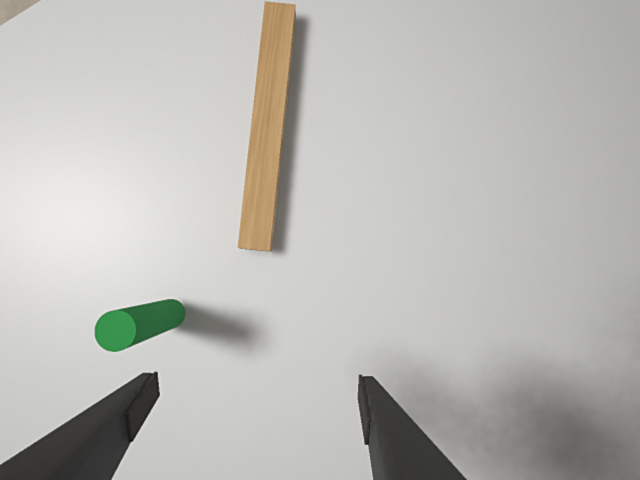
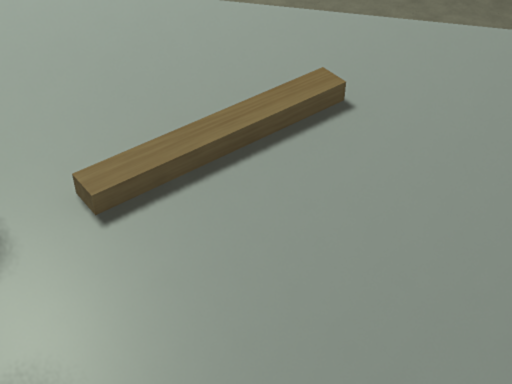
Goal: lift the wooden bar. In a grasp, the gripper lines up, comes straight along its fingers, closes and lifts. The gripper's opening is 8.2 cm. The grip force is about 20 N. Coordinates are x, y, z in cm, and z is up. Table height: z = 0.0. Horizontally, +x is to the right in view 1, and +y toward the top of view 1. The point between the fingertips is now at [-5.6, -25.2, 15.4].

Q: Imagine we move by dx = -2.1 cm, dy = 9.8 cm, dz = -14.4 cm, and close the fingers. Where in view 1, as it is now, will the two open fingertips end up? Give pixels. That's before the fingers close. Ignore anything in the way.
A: [207, 204] and [309, 207]

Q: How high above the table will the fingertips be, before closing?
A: 0.9 cm

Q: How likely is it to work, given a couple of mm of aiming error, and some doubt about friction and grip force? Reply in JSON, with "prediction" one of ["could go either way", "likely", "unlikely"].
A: {"prediction": "likely"}

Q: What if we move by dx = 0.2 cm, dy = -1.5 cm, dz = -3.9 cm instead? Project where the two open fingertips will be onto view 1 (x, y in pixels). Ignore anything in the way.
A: [191, 390] and [353, 393]

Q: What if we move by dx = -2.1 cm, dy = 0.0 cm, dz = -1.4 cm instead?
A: [124, 375] and [307, 378]

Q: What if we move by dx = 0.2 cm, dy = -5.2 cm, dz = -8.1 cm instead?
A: [212, 431] and [346, 433]

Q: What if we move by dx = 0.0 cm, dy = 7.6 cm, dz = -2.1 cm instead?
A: [181, 208] and [351, 212]

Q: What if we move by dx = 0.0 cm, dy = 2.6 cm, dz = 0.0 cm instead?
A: [160, 320] and [357, 323]

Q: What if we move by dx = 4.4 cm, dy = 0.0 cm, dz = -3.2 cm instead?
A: [273, 364] and [437, 366]

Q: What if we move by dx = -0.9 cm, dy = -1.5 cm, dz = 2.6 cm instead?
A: [100, 450] and [340, 453]

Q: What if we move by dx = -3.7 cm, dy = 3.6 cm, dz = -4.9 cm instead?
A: [128, 288] and [279, 291]
